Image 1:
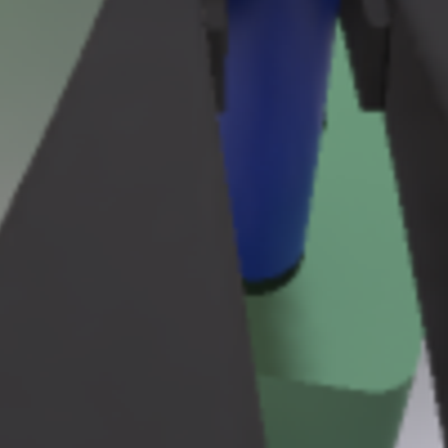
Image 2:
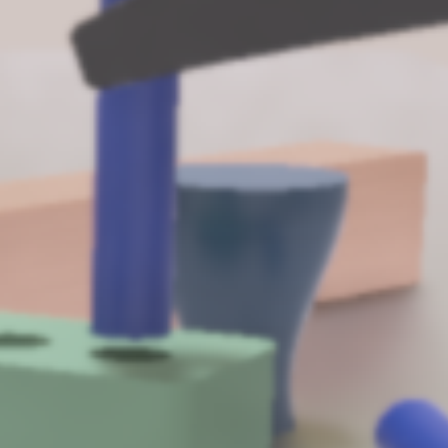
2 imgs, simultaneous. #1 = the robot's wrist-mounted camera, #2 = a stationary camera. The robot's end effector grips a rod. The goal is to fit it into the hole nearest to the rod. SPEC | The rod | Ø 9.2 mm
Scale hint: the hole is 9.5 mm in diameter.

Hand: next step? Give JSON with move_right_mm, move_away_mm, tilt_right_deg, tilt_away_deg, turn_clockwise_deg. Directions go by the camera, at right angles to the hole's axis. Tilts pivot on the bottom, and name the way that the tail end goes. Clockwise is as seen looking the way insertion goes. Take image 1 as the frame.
{"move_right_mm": -0.1, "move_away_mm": -0.1, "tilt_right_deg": 0, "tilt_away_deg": 0, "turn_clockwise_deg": 0}
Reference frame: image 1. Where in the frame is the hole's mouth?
(249, 250)
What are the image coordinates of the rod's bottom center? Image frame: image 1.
(252, 234)
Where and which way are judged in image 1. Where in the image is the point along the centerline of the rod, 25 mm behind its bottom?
(272, 49)
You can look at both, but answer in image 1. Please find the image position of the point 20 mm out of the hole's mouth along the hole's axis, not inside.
(264, 109)
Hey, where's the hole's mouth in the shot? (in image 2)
(129, 353)
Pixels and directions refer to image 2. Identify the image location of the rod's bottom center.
(130, 333)
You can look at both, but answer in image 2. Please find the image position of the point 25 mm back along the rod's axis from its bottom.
(137, 110)
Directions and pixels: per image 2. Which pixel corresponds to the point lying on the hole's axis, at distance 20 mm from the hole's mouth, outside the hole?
(135, 176)
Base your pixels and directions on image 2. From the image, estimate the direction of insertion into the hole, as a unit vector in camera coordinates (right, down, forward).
[0.00, 0.96, 0.27]
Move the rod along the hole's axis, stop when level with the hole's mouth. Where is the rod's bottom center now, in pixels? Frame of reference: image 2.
(129, 353)
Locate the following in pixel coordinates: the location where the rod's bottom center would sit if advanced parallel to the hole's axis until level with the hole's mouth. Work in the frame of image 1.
(250, 249)
